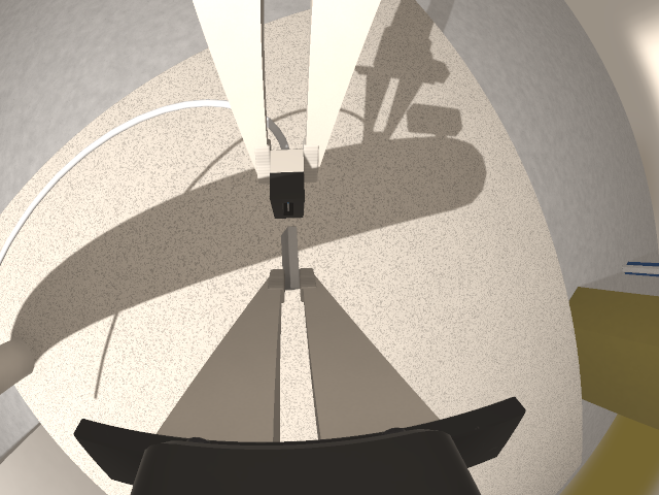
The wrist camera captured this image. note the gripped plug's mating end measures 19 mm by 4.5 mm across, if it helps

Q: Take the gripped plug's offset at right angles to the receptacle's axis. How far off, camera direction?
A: 10.3 mm too far from the camera.
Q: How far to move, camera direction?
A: 10.3 mm toward the camera.
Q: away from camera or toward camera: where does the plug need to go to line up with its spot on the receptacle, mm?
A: toward camera, 10.3 mm
